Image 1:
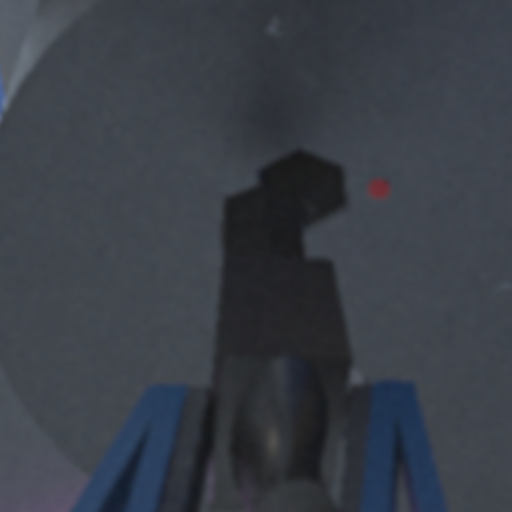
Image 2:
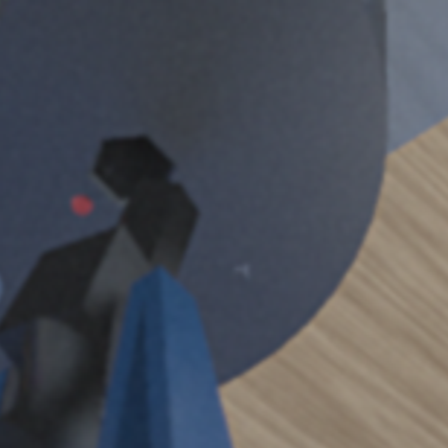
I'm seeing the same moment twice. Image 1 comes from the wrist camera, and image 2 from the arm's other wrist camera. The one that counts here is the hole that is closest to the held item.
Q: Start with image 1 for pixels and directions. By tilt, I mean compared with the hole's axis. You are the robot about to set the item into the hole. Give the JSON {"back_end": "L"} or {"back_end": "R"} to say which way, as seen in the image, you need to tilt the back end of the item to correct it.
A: {"back_end": "L"}
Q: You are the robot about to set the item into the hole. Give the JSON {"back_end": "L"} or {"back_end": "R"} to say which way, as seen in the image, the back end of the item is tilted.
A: {"back_end": "R"}
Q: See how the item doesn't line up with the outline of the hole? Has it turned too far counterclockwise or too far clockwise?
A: clockwise
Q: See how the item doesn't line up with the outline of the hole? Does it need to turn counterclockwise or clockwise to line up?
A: counterclockwise
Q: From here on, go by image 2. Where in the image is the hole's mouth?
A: [132, 170]
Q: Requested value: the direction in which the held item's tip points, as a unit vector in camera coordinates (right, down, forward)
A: [0.16, -0.59, 0.79]
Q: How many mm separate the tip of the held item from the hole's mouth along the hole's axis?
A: 6.9 mm
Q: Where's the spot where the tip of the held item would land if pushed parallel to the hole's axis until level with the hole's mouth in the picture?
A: [170, 168]
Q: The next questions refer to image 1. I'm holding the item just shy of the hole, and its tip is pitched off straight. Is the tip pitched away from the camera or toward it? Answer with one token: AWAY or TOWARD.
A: TOWARD
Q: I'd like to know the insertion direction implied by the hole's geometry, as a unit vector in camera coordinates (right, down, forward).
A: [-0.06, -0.60, 0.79]
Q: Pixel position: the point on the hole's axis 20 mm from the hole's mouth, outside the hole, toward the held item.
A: [294, 324]
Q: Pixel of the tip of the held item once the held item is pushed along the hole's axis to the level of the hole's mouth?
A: [264, 171]
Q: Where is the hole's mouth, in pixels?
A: [303, 190]
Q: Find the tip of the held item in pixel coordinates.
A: [259, 214]
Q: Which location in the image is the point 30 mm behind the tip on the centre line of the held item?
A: [281, 460]
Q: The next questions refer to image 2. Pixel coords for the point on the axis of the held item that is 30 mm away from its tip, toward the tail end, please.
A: [81, 411]
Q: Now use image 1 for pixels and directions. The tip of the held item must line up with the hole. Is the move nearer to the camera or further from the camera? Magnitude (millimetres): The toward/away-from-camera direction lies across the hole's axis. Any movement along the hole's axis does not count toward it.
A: further, 1.7 mm
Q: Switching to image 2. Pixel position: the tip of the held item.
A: [163, 206]
